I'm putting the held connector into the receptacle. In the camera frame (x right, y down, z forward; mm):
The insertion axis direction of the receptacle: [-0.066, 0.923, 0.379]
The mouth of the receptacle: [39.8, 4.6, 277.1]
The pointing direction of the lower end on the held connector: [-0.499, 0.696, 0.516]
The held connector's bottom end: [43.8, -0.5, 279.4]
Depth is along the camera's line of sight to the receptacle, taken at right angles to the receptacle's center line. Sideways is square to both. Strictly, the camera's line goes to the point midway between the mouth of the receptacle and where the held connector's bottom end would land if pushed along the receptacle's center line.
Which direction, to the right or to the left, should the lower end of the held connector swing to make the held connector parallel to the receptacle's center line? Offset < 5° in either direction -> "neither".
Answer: right
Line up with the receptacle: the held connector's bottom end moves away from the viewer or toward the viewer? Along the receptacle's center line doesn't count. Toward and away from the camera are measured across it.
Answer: toward
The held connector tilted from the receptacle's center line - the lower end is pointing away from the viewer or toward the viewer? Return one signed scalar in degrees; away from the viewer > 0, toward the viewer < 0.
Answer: 8
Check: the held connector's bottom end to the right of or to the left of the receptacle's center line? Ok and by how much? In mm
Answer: right, 3 mm
